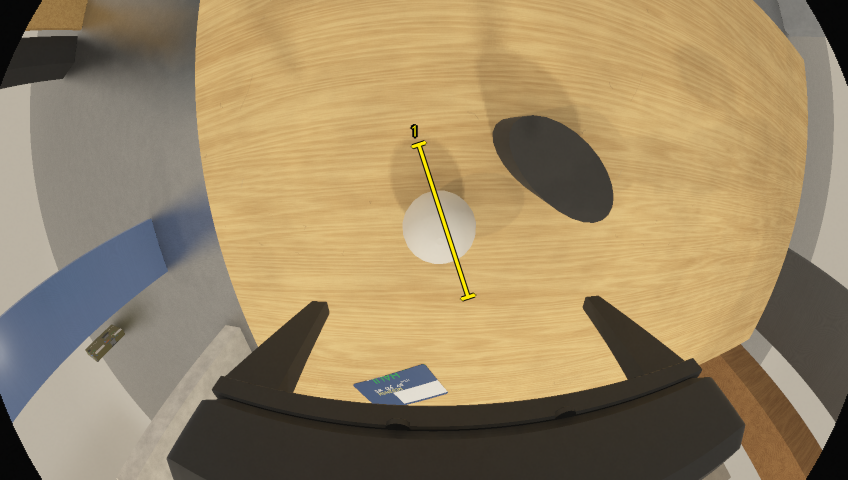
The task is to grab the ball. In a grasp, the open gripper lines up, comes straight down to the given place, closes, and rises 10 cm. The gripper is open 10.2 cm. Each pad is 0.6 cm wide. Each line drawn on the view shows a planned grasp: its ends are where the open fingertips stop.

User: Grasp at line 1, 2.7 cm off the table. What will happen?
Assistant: It's held firmly, and lifts cleanly.
